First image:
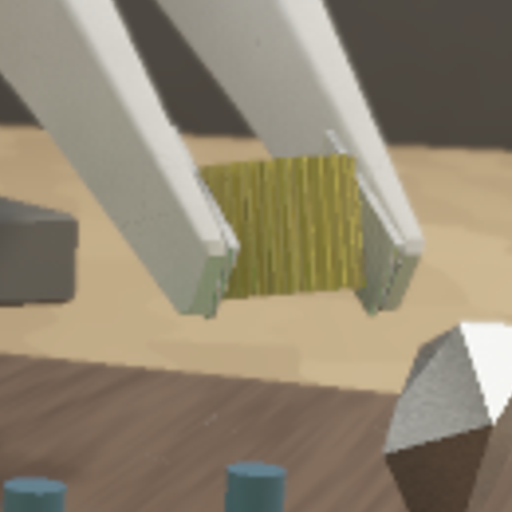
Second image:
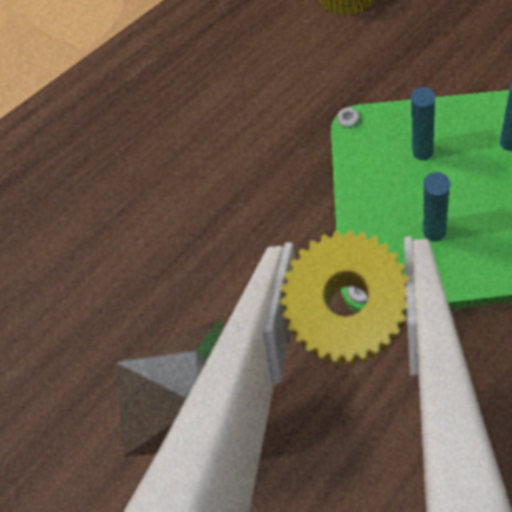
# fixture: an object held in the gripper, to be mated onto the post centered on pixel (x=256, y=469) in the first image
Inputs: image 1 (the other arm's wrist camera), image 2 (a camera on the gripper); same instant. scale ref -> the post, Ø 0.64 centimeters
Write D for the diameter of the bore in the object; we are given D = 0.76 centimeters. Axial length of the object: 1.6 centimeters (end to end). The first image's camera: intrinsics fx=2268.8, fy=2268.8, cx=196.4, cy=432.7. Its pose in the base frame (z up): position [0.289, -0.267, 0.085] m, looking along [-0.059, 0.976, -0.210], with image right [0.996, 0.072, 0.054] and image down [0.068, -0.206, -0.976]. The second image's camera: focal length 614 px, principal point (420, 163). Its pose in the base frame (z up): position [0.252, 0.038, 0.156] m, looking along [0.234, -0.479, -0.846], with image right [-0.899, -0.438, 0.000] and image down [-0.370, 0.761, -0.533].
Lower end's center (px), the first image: (280, 295)
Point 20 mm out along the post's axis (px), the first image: (267, 285)
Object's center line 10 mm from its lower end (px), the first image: (273, 214)
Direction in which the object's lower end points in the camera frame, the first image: [0.09, 0.99, 0.06]
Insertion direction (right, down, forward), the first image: [-0.05, 0.98, 0.21]
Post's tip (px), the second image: (436, 183)
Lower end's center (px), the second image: (349, 306)
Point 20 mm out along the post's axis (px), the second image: (438, 135)
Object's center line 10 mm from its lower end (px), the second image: (347, 298)
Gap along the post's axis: 13.2 mm
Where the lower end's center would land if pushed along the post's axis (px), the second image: (355, 328)
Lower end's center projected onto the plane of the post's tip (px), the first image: (273, 400)
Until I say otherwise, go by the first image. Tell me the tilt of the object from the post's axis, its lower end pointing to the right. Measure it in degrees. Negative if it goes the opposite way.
+8
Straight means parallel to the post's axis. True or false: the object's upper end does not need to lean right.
false
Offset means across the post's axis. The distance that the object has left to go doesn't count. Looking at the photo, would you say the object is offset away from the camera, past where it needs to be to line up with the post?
Yes
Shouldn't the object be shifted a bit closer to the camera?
Yes
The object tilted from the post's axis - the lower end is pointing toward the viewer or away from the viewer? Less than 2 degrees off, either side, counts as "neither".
Toward
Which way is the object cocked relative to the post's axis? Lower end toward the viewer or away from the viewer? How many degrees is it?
9 degrees toward
